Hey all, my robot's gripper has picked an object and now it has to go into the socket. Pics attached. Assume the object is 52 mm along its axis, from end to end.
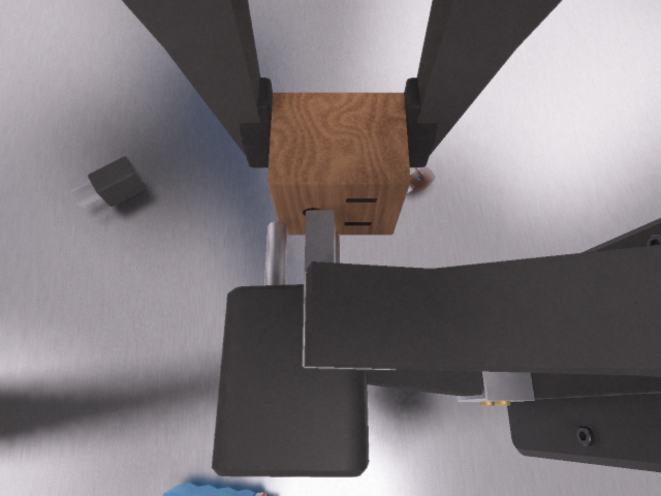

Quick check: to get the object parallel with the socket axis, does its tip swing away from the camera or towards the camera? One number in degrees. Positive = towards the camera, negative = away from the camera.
0
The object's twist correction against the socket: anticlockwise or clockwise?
The twist correction is clockwise.
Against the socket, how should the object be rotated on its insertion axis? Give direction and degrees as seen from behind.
Clockwise 6°
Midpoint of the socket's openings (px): (338, 212)
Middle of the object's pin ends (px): (302, 223)
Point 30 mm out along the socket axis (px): (339, 339)
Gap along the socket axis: 2.8 mm
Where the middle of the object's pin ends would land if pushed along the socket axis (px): (302, 212)
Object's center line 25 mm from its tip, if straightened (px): (299, 329)
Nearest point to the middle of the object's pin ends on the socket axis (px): (338, 223)
